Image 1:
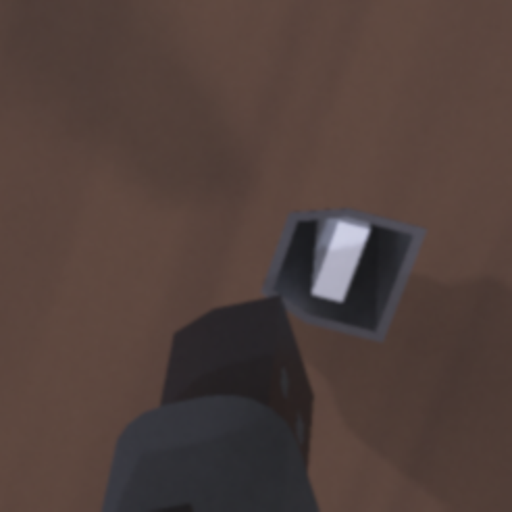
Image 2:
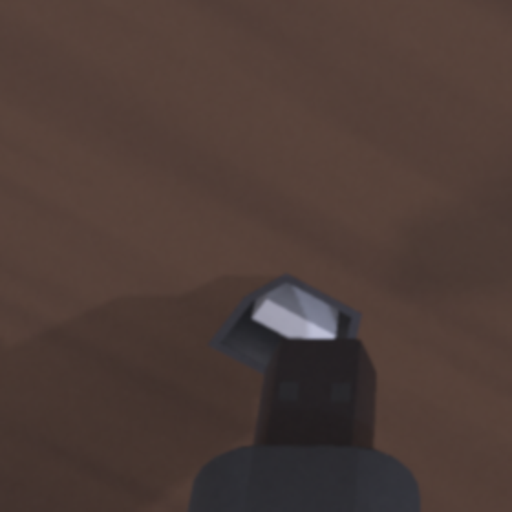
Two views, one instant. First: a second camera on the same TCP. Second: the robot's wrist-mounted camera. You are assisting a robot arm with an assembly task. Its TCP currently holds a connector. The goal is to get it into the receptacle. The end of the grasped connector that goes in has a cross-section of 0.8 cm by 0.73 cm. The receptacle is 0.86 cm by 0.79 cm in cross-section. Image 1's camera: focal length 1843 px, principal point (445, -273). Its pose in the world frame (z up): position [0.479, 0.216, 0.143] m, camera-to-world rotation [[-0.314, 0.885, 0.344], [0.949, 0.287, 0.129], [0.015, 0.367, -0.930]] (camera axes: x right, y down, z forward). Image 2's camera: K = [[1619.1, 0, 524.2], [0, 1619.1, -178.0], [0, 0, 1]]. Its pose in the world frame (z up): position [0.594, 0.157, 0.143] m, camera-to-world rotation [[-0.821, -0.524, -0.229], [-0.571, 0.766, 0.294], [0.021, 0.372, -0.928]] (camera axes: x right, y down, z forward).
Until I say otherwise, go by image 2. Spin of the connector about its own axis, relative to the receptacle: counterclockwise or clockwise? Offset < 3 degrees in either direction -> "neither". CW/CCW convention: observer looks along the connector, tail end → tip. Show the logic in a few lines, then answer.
Across its tip, its midline runs from (265, 375) to (376, 377)
Matched to the receptacle, that would run from (273, 352) to (367, 400)
So it's rolled about 32° counterclockwise
So: counterclockwise

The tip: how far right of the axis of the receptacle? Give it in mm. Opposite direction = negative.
2.6

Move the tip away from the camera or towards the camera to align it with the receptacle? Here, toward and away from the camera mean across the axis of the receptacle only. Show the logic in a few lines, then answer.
Image 2: tip at (320, 376), receptacle at (292, 333)
Image 1: tip at (242, 354), receptacle at (340, 269)
Let g be the gap along the axis, d the offset away from image 2's camera, and s the offset to the right in image 2
s ≈ 2.6 mm
In image 2 it looks 2.7 mm out along the axis: 0.64 g + 0.77 d - 0.01 s = 2.7
In image 1 it looks -5.9 mm across the axis (right is positive): 0.98 d - 0.18 s = -5.9
Solving: g = 10.9 mm, d = -5.5 mm
So: away
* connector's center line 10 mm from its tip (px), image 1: (226, 469)
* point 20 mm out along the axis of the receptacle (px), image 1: (327, 486)
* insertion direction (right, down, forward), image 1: [-0.02, -0.37, 0.93]
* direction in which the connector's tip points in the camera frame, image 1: [-0.01, -0.35, 0.94]
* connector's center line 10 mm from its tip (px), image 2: (309, 481)
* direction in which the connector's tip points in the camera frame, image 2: [-0.04, -0.37, 0.93]
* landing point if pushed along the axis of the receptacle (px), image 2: (334, 281)
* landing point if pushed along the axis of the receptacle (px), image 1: (255, 247)
